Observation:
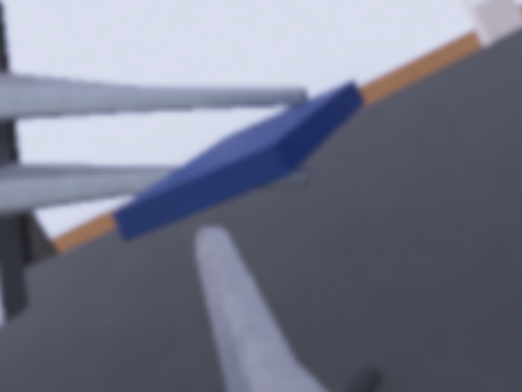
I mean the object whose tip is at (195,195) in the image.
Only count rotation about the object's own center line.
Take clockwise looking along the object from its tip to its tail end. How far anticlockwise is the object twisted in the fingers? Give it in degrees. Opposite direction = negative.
+21
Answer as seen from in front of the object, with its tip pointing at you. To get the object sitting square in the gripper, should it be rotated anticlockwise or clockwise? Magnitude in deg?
21 degrees clockwise
